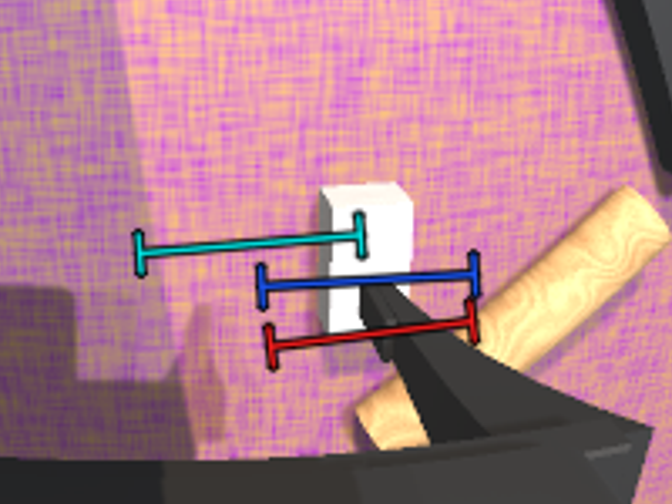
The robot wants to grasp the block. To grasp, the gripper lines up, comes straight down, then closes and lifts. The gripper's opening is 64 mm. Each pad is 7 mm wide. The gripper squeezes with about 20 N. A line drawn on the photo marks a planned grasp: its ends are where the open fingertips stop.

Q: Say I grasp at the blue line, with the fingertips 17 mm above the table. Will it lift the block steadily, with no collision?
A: Yes.
